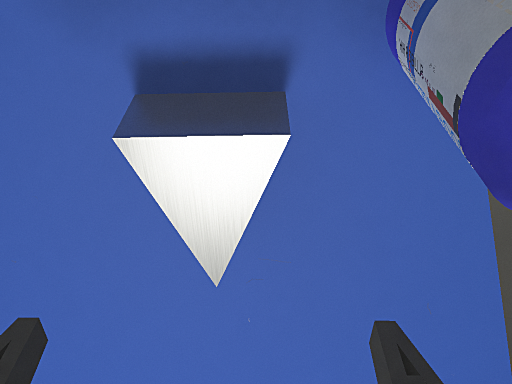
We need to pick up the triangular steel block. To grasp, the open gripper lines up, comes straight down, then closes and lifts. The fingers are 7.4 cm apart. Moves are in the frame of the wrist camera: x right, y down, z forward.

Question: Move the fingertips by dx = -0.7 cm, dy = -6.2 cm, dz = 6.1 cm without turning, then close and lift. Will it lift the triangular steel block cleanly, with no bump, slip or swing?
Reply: Yes.
